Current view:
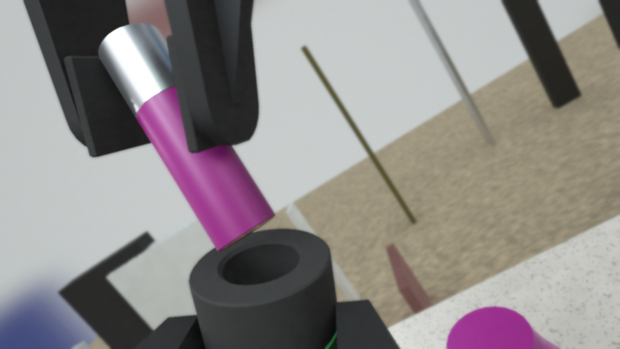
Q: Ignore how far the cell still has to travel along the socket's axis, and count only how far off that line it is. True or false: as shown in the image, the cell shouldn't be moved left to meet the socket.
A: True

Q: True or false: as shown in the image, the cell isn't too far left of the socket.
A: False

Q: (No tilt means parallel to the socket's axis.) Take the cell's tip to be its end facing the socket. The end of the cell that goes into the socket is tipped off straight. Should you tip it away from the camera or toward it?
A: away

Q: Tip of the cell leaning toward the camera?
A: Yes

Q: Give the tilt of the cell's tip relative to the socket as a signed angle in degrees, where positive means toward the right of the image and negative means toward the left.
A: +20°

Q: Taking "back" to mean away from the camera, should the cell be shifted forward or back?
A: forward
